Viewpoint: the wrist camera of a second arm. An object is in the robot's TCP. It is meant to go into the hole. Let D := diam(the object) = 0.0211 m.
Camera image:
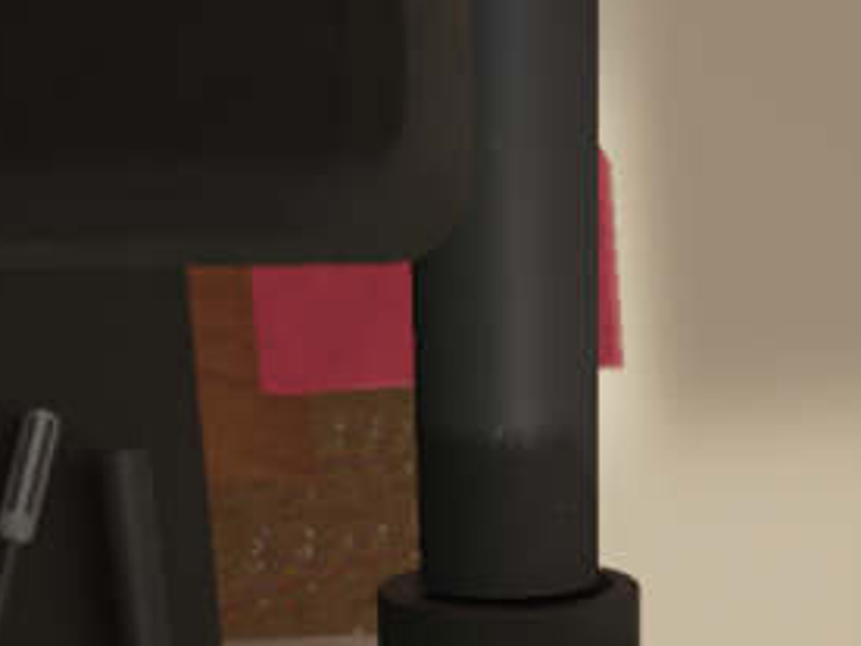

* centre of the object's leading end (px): (509, 577)
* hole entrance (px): (509, 583)
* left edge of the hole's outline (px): (418, 585)
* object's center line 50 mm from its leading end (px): (503, 135)
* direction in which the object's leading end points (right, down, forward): [0.00, 0.98, 0.18]
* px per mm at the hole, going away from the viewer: 1.8
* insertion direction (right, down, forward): [0.00, 0.98, 0.18]
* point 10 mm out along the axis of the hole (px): (508, 499)
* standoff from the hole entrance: 0.1 cm
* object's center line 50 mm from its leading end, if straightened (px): (503, 135)
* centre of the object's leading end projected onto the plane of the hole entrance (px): (510, 583)
